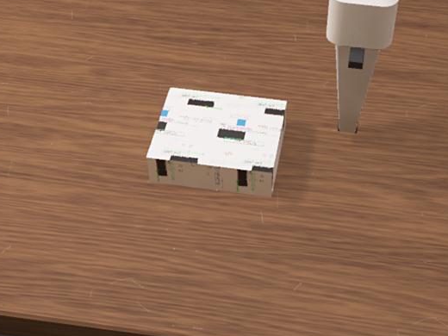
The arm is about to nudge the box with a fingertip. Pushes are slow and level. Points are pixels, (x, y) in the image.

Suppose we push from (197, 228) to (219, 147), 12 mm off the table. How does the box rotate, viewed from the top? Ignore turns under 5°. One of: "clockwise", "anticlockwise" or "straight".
straight
